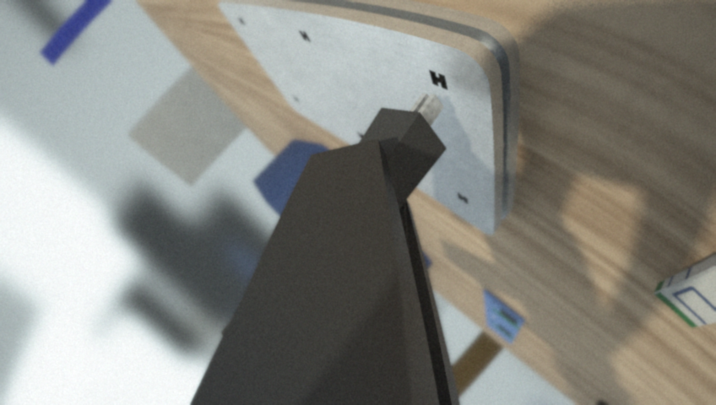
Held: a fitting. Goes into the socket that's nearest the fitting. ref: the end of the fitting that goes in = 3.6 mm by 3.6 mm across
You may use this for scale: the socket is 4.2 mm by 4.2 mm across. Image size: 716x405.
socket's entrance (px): [438, 79]
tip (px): [433, 99]
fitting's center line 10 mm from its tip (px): [406, 137]
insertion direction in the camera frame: [0.68, -0.72, 0.13]
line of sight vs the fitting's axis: 63°
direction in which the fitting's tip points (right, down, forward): [0.58, -0.81, 0.10]
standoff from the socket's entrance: 4.7 mm
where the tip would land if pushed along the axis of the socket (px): [446, 85]
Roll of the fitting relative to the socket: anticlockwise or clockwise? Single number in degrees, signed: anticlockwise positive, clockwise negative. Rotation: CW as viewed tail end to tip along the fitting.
18
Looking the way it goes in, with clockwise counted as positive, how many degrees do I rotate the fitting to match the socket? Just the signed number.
+18
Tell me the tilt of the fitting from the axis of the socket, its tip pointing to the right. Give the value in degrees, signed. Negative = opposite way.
-8
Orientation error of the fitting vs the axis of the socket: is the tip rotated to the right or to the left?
left
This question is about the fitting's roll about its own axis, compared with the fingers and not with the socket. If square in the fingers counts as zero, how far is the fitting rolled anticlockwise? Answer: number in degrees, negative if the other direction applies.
18
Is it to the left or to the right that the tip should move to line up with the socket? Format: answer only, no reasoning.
left
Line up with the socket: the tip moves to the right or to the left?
left
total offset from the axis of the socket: 2.2 mm
